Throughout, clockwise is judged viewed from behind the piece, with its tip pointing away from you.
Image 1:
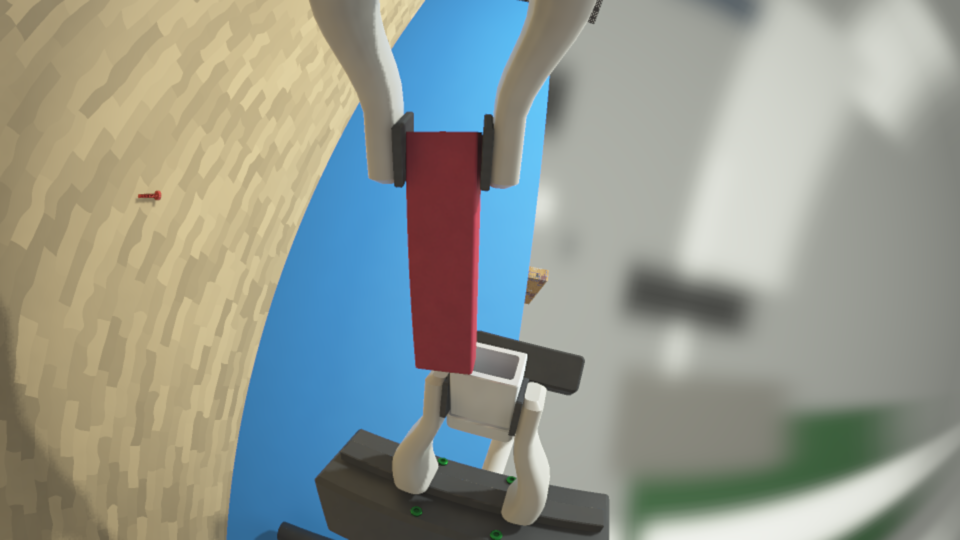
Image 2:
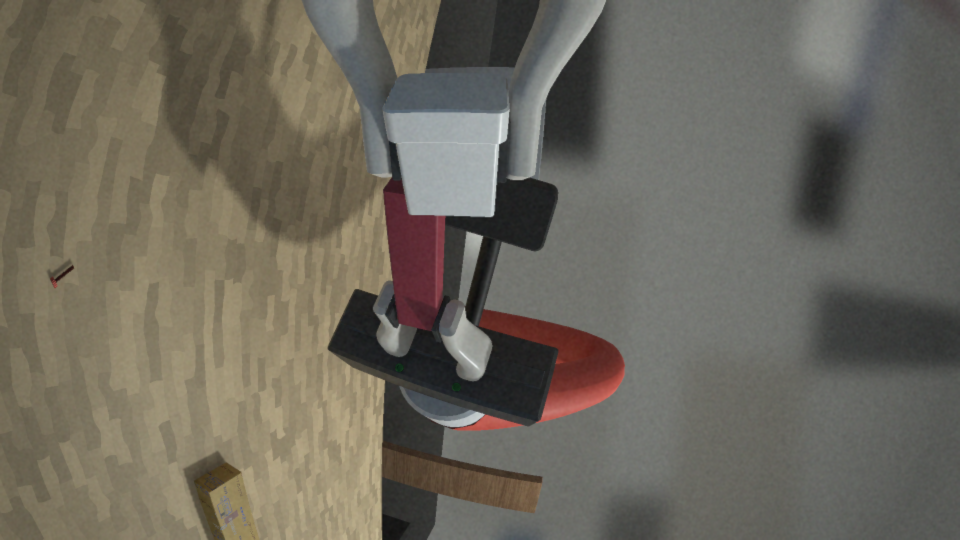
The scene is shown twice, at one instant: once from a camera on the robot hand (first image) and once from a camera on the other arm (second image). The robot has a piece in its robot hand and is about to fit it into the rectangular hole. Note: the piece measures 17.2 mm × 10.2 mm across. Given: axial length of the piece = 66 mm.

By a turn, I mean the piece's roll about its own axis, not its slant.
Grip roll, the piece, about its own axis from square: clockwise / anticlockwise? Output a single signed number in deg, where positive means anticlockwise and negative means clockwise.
-7
